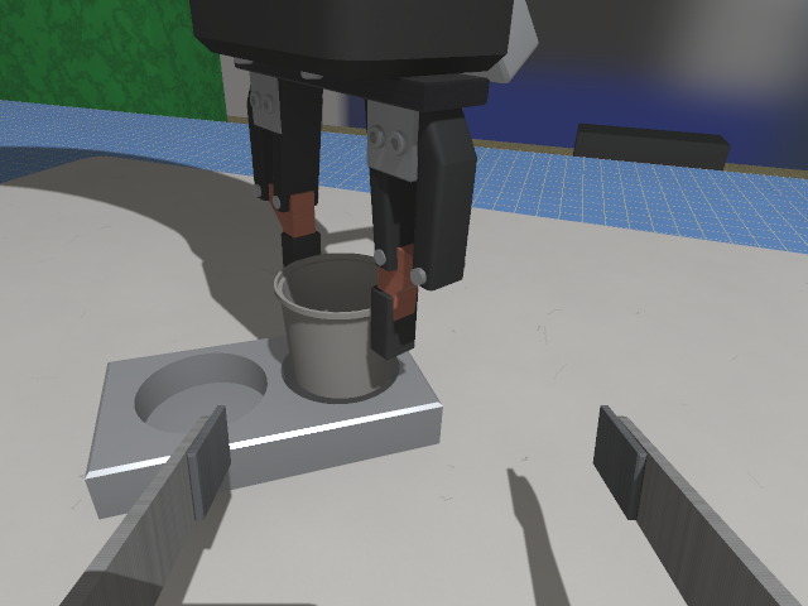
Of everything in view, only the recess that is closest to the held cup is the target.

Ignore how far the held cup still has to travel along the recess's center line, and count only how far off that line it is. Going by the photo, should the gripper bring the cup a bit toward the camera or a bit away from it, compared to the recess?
A bit away from the camera, 3.4 mm.
